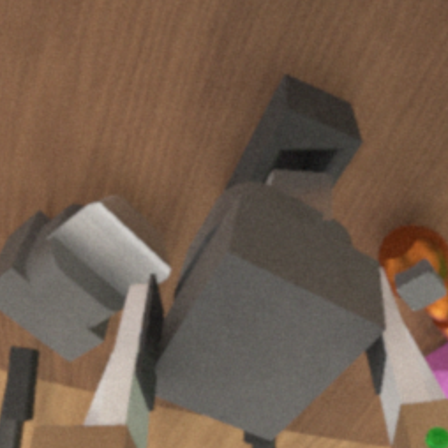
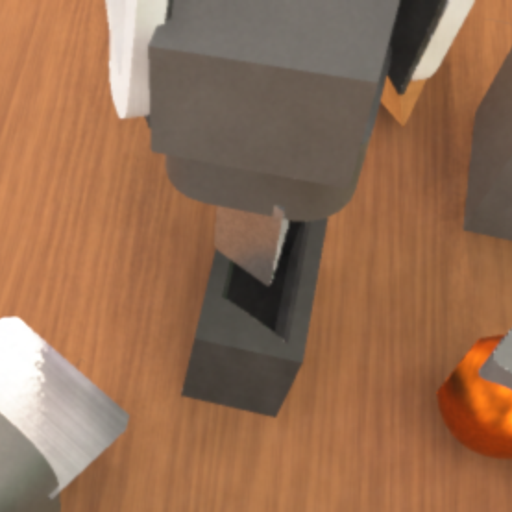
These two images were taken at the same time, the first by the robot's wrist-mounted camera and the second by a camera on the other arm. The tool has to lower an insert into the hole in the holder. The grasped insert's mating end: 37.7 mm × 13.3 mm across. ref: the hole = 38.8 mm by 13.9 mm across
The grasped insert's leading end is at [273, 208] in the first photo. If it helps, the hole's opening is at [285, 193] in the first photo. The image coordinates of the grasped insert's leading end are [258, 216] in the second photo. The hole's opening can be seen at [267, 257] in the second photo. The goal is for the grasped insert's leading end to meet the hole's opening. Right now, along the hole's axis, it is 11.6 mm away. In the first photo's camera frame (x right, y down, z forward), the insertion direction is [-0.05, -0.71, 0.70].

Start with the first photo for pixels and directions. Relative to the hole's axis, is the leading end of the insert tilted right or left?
Right
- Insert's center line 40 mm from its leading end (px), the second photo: [281, 55]

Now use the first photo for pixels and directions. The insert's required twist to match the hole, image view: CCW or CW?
CCW

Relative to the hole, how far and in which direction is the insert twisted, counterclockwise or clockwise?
It's twisted 4.1° clockwise.
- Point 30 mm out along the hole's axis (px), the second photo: [299, 161]

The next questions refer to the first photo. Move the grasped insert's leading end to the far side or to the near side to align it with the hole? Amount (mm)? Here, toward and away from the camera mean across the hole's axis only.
Far side, 3 mm
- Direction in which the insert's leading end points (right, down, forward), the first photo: [0.04, -0.68, 0.73]
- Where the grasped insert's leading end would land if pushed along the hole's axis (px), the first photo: [273, 186]

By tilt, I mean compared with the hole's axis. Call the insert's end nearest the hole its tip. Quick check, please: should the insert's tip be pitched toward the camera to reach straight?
Yes

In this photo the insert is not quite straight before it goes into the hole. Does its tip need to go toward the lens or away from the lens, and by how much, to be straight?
Toward the lens, 2.6°
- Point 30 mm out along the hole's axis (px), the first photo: [289, 259]

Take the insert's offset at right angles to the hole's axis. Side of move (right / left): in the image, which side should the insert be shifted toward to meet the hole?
Right

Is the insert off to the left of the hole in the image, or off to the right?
It's off to the left.
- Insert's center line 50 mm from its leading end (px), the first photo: [255, 340]
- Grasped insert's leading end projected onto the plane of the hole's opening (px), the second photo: [248, 250]

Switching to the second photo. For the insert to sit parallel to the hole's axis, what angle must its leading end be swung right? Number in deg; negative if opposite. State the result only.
-5.6
